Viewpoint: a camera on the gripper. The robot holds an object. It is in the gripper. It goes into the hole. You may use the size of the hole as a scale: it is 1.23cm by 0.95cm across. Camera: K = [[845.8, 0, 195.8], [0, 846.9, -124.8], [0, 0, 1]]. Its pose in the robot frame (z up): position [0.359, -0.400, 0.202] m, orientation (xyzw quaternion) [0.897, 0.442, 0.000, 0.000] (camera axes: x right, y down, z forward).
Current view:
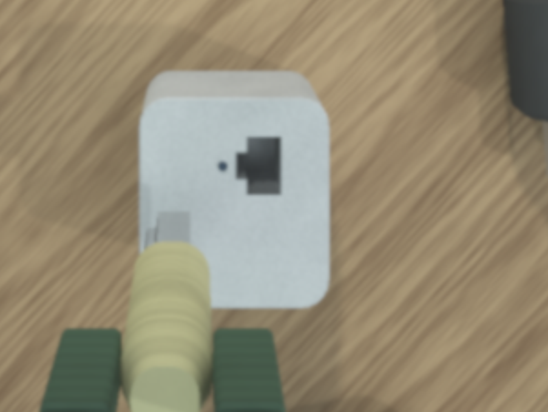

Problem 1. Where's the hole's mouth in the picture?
[264, 165]
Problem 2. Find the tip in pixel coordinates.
[174, 239]
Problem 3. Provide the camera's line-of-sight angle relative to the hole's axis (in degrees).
19°
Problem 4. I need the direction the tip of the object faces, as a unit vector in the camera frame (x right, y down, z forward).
[0.00, -0.03, 1.00]
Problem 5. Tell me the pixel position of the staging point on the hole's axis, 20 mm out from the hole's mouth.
[272, 202]
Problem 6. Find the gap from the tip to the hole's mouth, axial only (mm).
6.6 mm
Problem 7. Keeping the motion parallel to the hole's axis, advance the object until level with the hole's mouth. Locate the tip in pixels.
[174, 226]
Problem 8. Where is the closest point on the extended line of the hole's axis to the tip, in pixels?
[266, 177]
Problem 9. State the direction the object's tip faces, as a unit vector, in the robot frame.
[-0.02, 0.02, -1.00]
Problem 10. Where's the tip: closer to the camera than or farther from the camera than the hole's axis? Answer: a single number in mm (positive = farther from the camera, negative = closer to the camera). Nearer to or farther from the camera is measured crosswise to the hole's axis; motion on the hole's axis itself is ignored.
11.3
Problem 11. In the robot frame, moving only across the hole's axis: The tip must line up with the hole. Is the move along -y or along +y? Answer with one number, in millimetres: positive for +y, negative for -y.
22.5
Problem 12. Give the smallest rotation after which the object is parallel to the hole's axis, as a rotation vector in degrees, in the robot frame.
[-1, -1, 0]
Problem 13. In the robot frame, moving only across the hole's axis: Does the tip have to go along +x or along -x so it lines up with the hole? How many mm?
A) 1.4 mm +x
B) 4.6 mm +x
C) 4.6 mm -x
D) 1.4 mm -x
A
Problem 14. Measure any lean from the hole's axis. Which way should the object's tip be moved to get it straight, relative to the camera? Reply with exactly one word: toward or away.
away
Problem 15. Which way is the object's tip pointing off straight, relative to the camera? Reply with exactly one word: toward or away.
toward
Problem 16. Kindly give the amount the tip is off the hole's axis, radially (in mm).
22.6 mm
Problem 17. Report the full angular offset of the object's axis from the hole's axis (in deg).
2°
